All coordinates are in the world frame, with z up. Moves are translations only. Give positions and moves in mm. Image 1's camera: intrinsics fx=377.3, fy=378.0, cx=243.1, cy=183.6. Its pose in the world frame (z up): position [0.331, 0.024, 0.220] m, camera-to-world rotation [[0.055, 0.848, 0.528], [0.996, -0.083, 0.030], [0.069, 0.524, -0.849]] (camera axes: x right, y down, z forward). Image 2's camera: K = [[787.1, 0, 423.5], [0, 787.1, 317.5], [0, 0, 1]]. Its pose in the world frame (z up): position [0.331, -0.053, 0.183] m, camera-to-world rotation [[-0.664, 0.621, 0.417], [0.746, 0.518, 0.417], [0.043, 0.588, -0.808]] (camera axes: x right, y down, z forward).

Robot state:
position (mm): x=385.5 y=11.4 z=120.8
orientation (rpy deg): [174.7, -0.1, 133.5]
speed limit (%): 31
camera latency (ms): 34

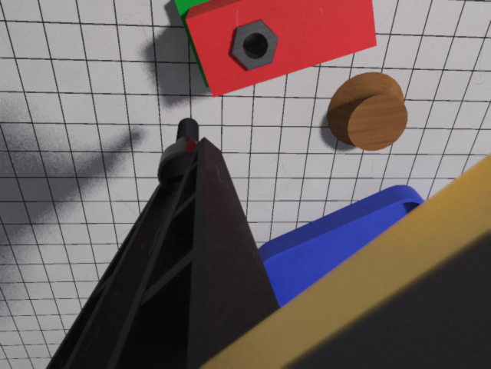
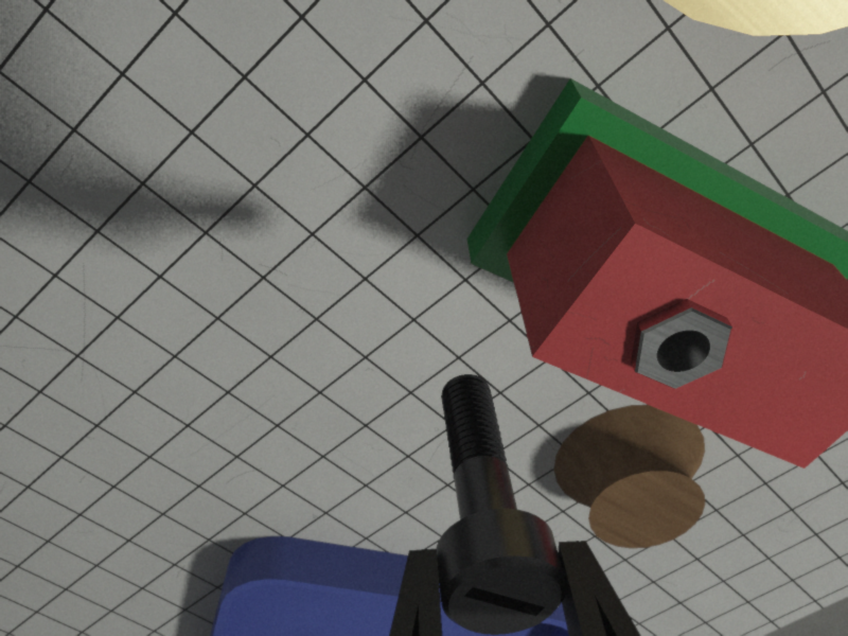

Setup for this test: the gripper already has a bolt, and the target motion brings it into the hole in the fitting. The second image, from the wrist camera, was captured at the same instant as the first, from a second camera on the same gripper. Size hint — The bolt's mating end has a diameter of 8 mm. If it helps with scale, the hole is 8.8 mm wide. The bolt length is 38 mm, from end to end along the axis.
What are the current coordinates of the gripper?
x=385.5 y=11.4 z=120.8
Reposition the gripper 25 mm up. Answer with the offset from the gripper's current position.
x=0.0 y=0.0 z=25.0
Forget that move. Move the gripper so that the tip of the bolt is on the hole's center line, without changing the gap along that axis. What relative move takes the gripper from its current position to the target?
x=-25.5 y=26.4 z=0.0
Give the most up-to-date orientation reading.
[174.7, -0.1, 133.5]
